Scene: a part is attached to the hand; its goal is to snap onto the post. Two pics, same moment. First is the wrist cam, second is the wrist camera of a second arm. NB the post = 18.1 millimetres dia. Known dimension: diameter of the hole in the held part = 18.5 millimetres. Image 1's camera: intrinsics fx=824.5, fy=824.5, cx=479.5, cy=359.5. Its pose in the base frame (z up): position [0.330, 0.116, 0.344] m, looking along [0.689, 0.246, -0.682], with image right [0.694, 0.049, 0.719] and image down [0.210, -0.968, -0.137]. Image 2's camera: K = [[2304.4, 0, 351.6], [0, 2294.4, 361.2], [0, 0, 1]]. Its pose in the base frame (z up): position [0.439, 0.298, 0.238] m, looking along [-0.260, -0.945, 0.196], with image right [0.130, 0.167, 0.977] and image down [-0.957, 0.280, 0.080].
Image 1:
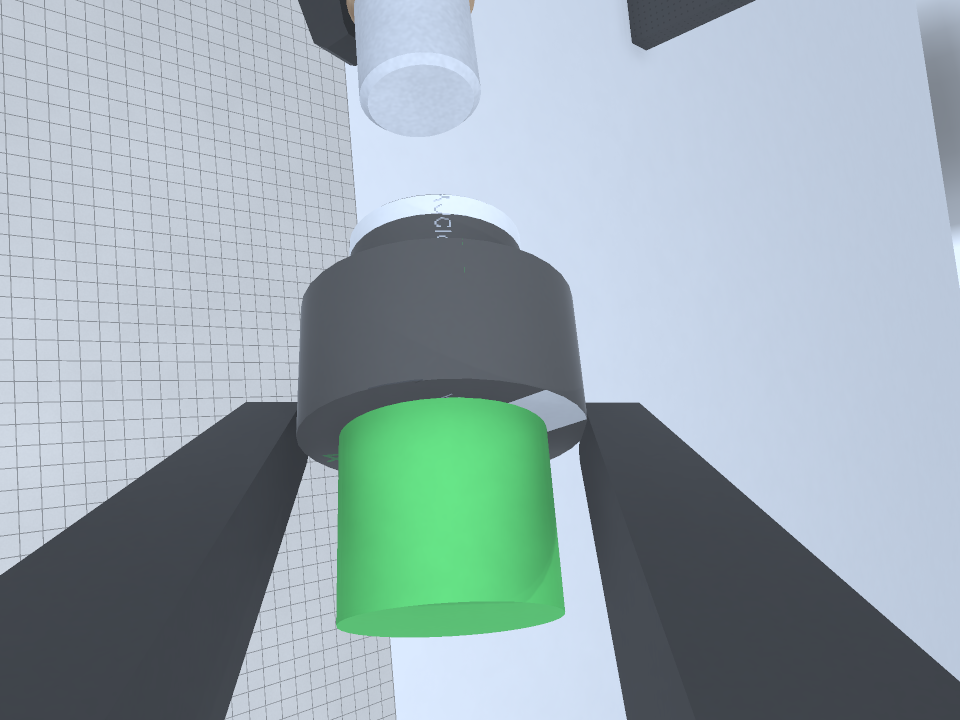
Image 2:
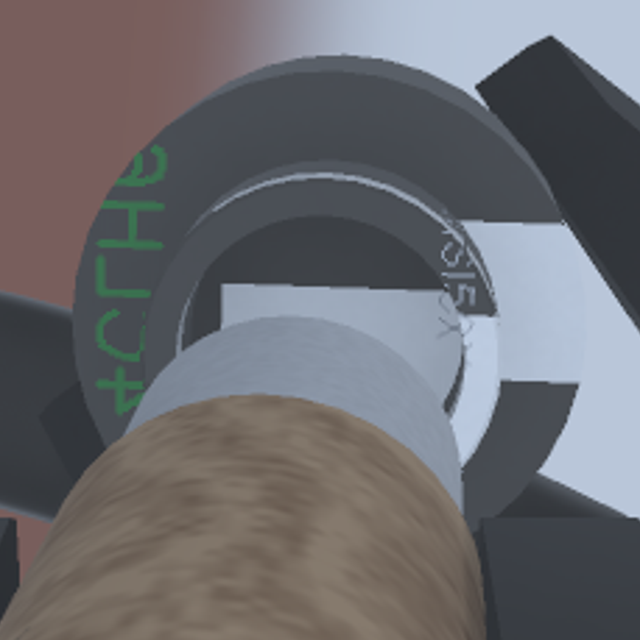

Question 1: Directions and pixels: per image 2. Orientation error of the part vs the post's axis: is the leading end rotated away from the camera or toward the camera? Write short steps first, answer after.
Leading end at (320, 358)
30 mm back along its center line: (340, 283)
If it were straight, that would be at (343, 258)
The difference has a component of 24.9 px away from the camera
At about 12.7 px/mm, that's 24.9 / 12.7 = 2.0 mm
Its rear end leans asin(2.0 / 30) = 4° that way, so its leading end points toward the camera
Answer: Toward
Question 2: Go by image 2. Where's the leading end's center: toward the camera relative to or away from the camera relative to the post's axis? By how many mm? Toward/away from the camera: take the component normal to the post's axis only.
0.0 mm
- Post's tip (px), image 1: (421, 103)
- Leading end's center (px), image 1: (435, 244)
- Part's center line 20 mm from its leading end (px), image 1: (441, 377)
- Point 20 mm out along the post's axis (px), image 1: (432, 217)
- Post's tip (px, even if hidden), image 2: (292, 473)
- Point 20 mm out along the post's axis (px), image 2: (315, 376)
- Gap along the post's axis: 24.4 mm
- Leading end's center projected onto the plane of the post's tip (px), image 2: (293, 474)
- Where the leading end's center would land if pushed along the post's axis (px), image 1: (421, 102)
